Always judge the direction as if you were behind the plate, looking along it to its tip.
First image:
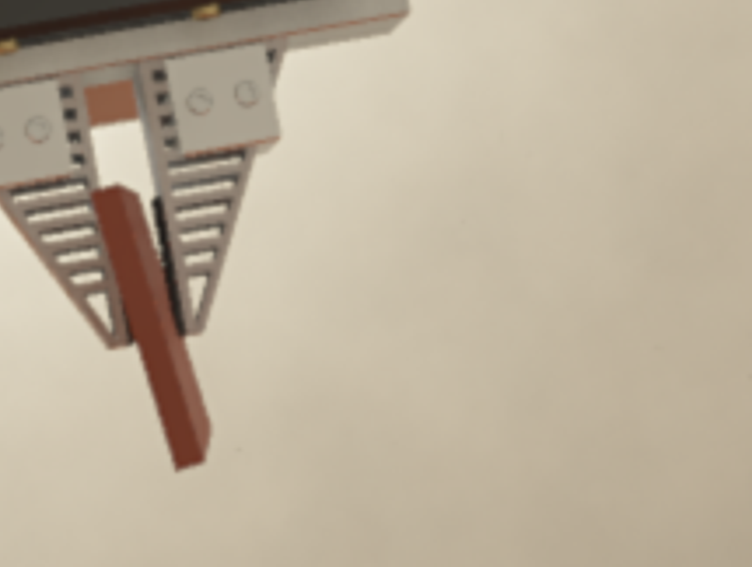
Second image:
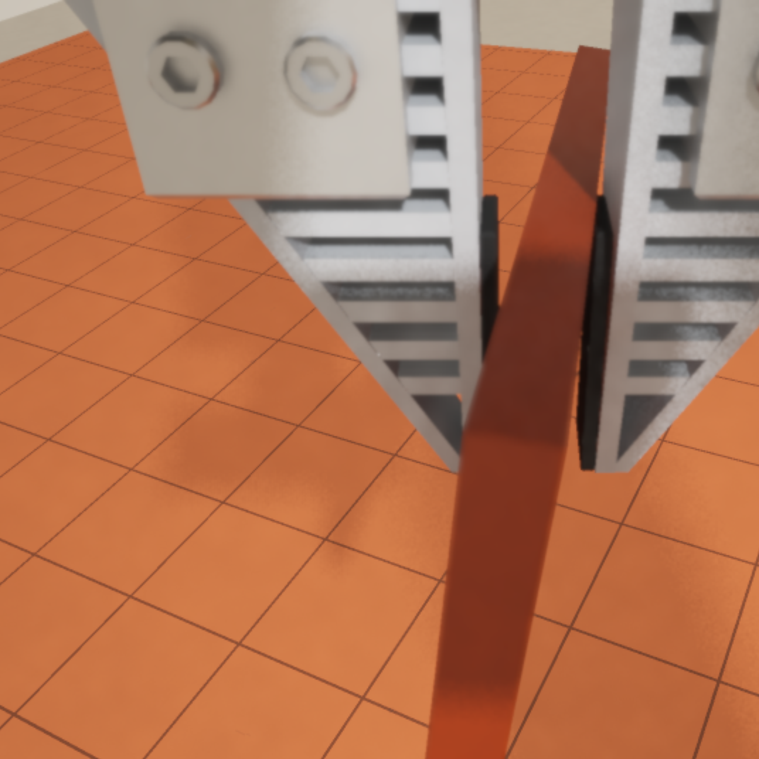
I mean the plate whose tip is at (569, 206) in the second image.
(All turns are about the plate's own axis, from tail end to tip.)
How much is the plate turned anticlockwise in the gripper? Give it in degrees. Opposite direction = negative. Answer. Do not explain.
-7
